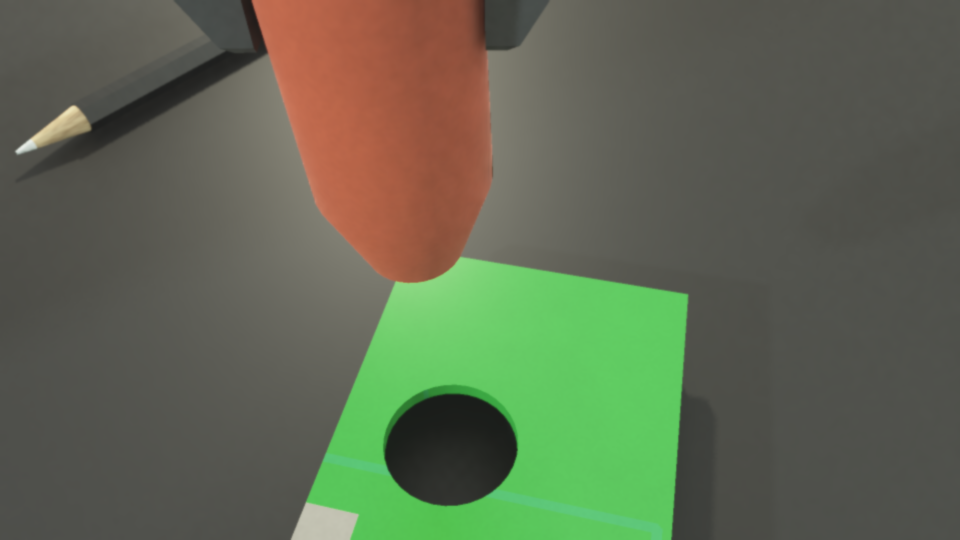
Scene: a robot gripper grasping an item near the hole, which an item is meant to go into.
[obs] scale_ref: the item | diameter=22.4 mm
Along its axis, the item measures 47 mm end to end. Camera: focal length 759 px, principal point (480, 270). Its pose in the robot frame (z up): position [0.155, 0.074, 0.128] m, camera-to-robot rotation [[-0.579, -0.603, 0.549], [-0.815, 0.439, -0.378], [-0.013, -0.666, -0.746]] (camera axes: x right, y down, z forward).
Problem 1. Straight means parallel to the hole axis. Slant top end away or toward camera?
away

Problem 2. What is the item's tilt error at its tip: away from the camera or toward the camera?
The tip is off by 3° away from the camera.

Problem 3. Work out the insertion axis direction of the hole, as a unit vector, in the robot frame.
[0.00, 0.00, -1.00]

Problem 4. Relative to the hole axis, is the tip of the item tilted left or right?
right

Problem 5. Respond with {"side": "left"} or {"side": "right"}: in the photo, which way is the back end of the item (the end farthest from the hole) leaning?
{"side": "left"}

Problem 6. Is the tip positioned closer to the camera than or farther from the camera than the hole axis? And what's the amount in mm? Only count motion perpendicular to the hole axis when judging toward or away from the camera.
farther, 9.1 mm

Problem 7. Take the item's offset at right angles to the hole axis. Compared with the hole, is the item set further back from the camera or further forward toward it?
Further back

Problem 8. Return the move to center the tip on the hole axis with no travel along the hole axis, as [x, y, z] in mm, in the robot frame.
[-9.2, 2.2, 0.0]

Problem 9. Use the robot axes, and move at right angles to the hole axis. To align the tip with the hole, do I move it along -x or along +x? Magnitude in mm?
-x, 9.2 mm

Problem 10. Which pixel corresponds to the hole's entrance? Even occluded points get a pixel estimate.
(450, 441)

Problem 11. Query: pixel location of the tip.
(415, 244)

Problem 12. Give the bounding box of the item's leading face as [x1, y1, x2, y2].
[366, 208, 463, 283]

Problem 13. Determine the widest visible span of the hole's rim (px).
135 px

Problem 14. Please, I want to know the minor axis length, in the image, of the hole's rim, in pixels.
121 px

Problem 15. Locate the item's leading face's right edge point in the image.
(463, 238)

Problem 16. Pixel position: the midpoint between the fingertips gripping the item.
(372, 39)

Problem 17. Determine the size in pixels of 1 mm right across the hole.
6.0

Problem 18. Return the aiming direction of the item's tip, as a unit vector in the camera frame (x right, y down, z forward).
[0.05, 0.62, 0.78]

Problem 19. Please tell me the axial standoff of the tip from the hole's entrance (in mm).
38.9 mm

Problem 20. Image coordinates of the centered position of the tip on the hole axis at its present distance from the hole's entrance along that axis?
(438, 292)

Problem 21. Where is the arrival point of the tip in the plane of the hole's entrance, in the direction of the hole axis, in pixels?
(431, 397)
